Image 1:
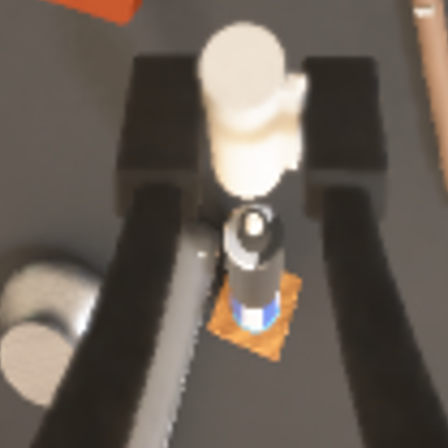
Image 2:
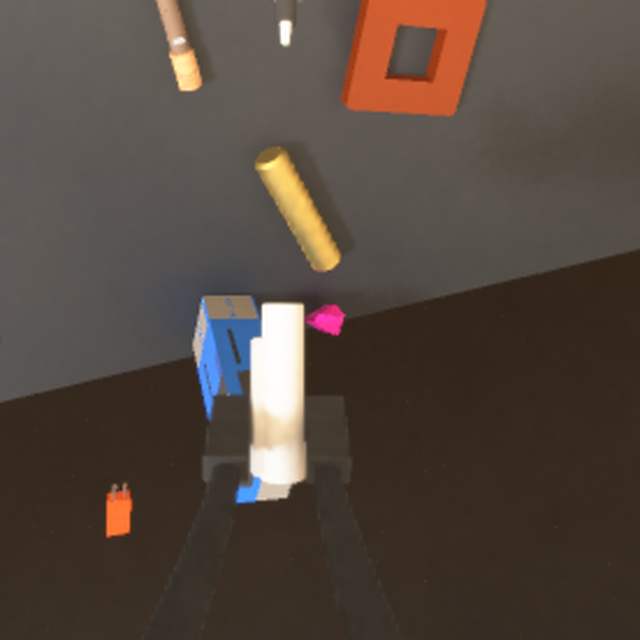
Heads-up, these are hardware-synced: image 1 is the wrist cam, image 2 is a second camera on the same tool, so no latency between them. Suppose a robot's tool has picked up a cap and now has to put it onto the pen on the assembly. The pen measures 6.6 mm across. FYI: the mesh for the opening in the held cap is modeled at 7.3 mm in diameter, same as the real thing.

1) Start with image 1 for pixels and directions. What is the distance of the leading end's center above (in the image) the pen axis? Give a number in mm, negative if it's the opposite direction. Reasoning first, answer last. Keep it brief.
Leading end at (248, 159), pen at (253, 218)
Gap along the axis ≈ 69.7 mm
Pushed straight on, it lands at (251, 259)
Its miss has a component of 41.1 px toward the bottom of the picture
Scale that way ≈ 5.96 px/mm
Offset = 41.1 / 5.96 = 6.9 mm
Answer: -6.9
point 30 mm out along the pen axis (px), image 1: (252, 177)
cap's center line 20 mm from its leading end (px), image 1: (246, 115)
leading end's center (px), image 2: (283, 303)
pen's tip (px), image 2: (285, 43)
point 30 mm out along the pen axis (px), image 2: (284, 149)
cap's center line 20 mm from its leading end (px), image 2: (282, 392)
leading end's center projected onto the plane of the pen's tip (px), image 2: (286, 33)
